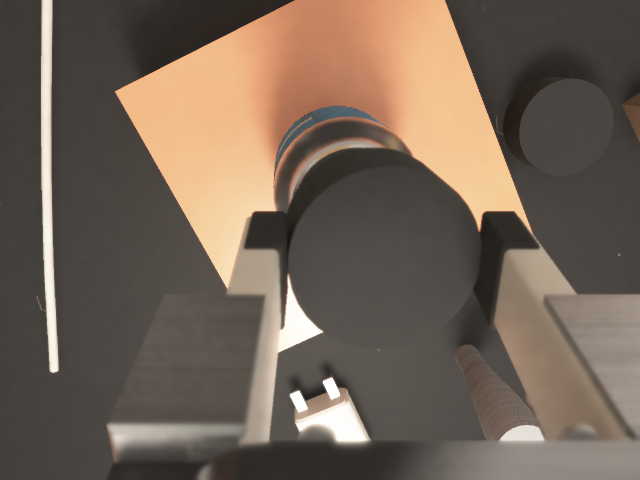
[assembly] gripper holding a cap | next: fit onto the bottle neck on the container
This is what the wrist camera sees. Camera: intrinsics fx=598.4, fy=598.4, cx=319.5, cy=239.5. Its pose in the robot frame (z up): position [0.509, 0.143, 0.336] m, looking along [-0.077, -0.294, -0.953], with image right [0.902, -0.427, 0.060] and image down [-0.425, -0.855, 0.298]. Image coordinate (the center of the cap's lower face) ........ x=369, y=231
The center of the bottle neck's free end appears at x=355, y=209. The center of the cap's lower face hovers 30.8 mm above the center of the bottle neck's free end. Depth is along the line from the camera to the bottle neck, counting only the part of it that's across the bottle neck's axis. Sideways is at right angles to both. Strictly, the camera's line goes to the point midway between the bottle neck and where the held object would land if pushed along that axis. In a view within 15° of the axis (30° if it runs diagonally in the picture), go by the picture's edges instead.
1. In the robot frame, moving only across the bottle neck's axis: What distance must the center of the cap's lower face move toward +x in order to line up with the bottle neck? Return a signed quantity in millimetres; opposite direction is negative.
-0.9
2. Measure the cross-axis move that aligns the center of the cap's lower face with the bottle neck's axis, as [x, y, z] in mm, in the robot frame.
[-0.9, -0.7, 0.0]
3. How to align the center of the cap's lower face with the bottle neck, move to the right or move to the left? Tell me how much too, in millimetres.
Left, 0.9 mm
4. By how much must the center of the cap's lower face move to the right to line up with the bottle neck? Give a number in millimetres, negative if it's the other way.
-0.9
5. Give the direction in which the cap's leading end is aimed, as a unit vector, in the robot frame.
[-0.01, 0.05, -1.00]
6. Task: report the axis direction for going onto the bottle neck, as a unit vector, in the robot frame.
[0.00, 0.00, -1.00]
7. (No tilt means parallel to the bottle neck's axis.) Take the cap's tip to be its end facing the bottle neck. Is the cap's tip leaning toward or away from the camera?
It's leaning toward the camera.
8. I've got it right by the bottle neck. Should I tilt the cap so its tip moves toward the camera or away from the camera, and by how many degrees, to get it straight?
Tip away from the camera, 3°
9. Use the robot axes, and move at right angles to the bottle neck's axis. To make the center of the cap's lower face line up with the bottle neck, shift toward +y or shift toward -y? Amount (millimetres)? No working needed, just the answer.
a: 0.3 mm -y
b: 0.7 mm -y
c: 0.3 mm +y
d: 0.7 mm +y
b
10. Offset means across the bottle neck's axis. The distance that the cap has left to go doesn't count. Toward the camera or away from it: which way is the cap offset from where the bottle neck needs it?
Toward
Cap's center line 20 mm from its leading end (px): x=382, y=256
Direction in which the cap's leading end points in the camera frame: [-0.09, -0.34, 0.94]
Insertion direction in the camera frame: [-0.06, -0.30, 0.95]
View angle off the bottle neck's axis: 16°
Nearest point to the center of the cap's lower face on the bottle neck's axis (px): x=367, y=235
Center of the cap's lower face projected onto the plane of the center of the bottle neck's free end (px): x=357, y=206
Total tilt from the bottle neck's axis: 3°
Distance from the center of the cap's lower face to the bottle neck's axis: 1.2 mm
